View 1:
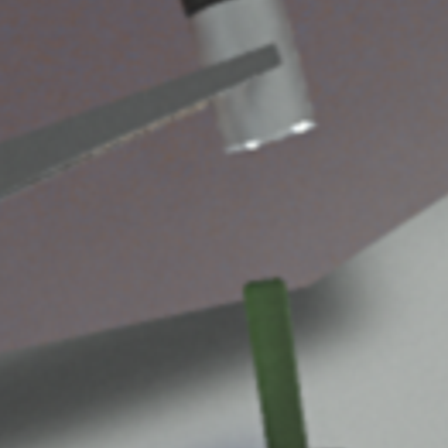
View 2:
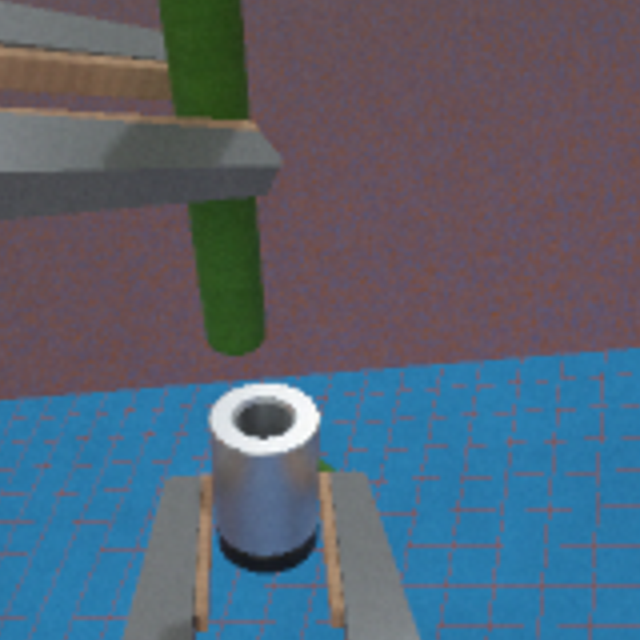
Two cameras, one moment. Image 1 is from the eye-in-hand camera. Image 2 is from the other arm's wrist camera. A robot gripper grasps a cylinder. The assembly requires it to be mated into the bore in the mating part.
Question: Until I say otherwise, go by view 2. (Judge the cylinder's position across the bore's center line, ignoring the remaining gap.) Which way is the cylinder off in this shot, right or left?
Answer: It's off to the left.
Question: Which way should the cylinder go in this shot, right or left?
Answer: It should go right.
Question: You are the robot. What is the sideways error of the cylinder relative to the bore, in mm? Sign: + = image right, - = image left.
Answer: -4.0 mm
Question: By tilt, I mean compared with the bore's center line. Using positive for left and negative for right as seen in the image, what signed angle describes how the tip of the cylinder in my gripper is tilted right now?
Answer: -2°
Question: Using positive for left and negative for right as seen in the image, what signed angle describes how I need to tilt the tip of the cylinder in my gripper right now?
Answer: 2°
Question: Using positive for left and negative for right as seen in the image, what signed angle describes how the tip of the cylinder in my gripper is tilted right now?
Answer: -2°
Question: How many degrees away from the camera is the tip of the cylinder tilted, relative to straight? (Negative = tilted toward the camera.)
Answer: 11°
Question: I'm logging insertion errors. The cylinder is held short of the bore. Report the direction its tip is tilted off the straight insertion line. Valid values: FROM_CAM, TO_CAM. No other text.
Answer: FROM_CAM
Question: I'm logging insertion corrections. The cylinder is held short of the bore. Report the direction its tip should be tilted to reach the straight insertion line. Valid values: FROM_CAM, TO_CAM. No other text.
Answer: TO_CAM
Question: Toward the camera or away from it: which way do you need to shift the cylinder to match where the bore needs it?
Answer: Away
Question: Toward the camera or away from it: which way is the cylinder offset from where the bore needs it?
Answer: Toward
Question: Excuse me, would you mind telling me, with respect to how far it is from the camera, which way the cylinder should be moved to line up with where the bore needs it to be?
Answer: Farther from the camera
